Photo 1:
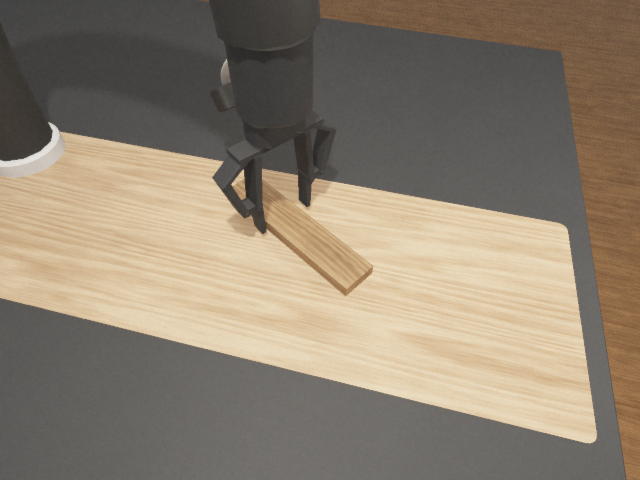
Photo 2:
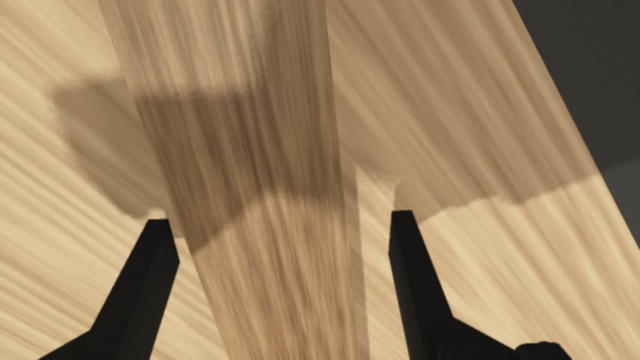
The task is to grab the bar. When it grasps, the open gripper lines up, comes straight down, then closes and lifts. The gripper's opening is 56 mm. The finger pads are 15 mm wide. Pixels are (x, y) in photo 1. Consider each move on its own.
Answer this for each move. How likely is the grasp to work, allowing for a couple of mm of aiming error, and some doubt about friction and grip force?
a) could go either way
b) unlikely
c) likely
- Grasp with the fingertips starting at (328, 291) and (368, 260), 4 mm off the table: c
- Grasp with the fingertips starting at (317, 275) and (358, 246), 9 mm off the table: c
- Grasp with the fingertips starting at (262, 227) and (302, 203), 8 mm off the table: c
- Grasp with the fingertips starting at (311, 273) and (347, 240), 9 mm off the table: c
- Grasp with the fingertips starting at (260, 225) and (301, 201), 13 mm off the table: a
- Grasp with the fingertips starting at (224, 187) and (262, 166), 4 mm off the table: b
